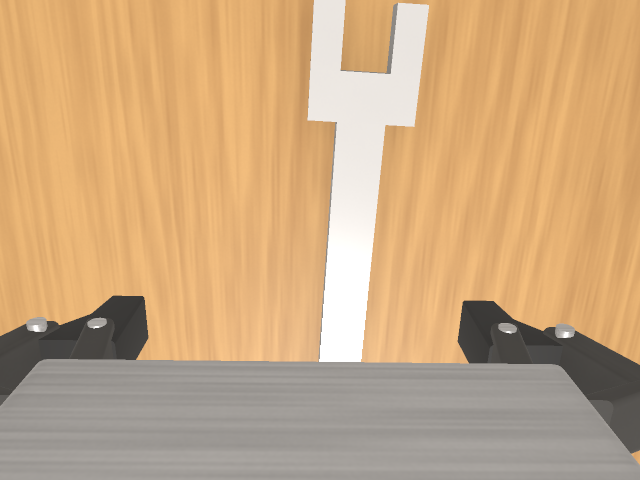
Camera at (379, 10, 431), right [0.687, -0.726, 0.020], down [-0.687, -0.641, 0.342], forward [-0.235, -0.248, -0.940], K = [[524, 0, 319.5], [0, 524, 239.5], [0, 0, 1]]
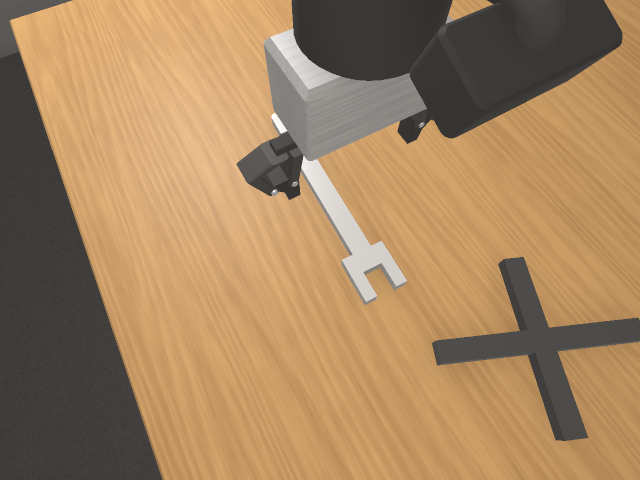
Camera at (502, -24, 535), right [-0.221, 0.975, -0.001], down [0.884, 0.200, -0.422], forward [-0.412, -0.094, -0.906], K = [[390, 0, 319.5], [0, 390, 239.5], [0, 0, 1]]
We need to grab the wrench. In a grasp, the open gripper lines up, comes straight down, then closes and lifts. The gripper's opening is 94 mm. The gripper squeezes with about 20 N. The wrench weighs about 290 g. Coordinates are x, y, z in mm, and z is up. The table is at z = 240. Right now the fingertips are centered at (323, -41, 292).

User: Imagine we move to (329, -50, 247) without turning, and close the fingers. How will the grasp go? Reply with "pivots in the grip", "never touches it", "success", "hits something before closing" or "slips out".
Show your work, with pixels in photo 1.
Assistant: Open fingertips: (211, 265) and (456, 268)
Their height above the table: 7 mm
Way in: clear.
The fingers overlap it by 3 mm from their tips.
Width at the pads: 16 mm
Once gripped, the pads press on it head-on.
Weight: about 290 g
Center of mass: (347, 260), 2 mm horizontally from the middle of where it's gripped
The pads can hold that.
Answer: success
